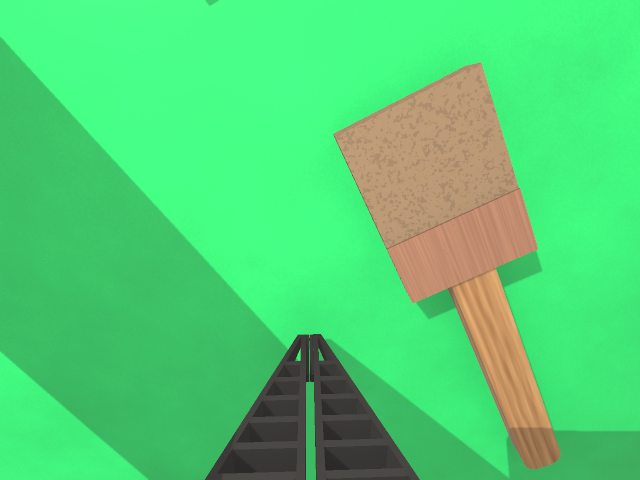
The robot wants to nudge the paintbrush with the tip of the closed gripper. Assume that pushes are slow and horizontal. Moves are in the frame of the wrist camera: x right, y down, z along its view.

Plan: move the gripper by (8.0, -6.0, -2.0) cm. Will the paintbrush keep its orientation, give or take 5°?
No.

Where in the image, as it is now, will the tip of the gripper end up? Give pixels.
(518, 194)

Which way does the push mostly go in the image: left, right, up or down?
right

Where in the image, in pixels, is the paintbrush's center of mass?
(468, 272)

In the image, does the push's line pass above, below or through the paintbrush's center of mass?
Above it
